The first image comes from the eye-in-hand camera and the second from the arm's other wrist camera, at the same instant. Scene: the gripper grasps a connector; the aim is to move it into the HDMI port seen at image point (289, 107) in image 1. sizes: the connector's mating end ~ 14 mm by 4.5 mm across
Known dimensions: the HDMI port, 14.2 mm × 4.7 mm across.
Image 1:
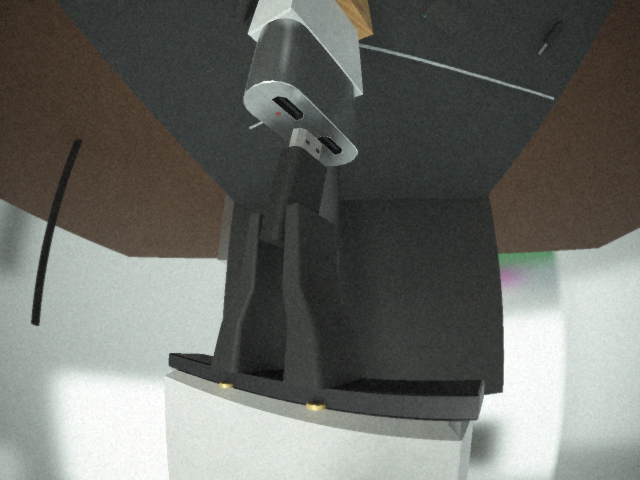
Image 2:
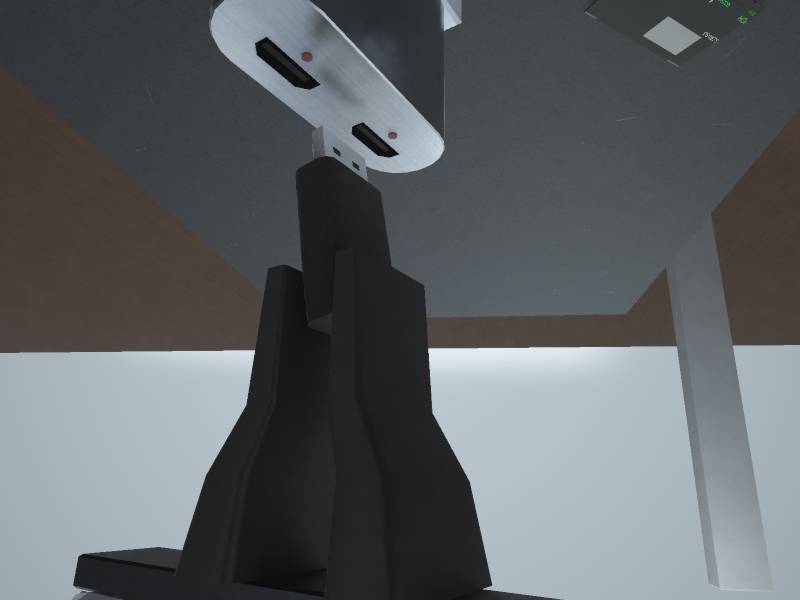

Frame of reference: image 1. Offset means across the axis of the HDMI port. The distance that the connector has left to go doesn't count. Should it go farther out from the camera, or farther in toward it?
Farther in toward the camera, 7.6 mm.
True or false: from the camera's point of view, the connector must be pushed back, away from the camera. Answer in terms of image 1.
False
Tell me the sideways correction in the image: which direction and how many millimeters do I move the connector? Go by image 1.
Left, 7.9 mm
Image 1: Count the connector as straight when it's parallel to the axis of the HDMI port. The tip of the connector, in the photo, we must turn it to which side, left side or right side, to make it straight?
left
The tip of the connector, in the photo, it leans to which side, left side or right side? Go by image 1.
right
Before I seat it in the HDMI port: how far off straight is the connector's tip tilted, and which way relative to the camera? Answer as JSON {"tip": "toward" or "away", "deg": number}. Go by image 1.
{"tip": "toward", "deg": 6}
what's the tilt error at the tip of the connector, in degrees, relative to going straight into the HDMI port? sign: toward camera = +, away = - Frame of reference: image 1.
+6°
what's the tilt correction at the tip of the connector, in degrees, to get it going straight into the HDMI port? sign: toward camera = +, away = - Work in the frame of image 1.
-6°
